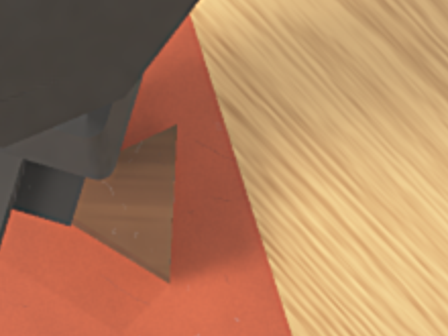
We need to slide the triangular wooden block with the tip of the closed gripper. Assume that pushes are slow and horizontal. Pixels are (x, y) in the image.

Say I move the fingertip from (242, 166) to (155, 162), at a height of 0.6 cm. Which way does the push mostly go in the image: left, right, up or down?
left

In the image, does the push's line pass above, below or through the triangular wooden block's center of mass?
Above it

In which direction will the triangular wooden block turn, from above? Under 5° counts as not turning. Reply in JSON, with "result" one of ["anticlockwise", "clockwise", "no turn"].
{"result": "anticlockwise"}
